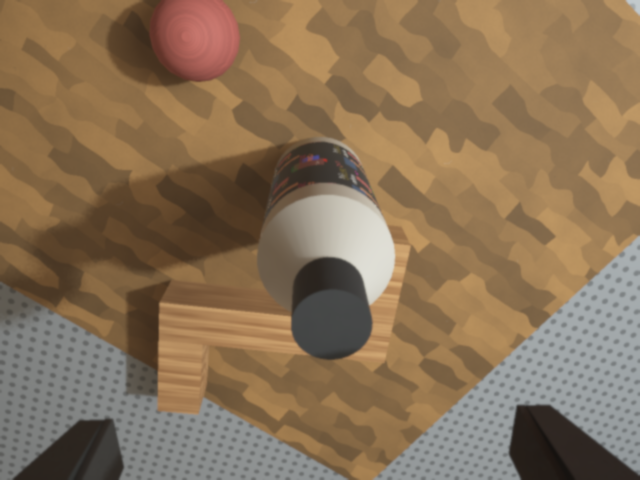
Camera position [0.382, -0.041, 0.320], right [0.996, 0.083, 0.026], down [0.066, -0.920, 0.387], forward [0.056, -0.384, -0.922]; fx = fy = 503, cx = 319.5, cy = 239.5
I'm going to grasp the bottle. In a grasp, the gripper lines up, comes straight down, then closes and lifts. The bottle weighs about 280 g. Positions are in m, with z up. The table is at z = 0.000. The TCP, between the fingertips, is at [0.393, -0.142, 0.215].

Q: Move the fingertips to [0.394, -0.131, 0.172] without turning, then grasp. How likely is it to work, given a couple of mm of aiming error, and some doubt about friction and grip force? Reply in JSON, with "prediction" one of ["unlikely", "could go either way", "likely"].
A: {"prediction": "could go either way"}

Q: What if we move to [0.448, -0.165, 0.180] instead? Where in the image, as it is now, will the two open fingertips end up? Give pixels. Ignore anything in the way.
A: [316, 422] and [610, 412]

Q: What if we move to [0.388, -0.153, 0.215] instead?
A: [107, 472] and [488, 459]

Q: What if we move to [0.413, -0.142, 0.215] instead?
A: [197, 445] and [585, 432]
